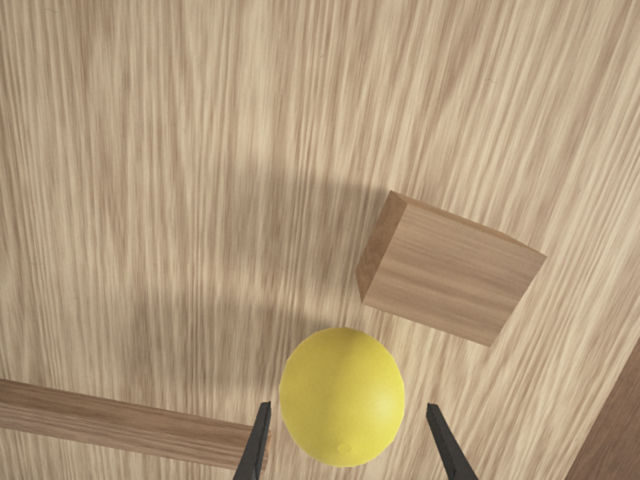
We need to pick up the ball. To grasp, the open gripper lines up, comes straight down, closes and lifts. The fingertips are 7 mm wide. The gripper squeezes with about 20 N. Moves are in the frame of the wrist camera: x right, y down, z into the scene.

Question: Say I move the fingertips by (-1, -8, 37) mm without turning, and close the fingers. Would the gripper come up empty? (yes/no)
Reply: yes
